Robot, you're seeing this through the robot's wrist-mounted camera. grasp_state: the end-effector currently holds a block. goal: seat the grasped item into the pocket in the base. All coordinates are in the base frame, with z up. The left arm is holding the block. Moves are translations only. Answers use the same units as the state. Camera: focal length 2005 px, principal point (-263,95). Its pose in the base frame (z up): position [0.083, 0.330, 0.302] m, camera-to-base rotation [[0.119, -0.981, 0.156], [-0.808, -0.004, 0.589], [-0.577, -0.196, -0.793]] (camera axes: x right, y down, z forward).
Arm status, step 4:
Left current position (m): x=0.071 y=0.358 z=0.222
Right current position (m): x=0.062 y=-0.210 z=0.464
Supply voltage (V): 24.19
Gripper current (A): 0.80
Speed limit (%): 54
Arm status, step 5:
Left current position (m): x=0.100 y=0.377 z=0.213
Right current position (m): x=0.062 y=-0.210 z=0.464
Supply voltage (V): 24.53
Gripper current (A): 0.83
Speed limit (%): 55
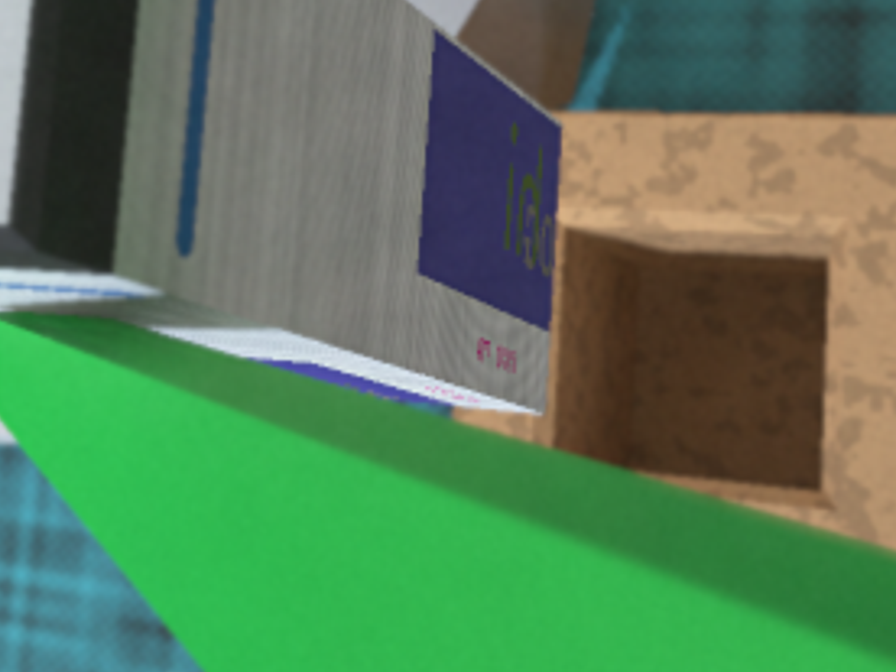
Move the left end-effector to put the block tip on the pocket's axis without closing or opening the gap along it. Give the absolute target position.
x=0.101 y=0.374 z=0.213
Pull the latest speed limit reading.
55%
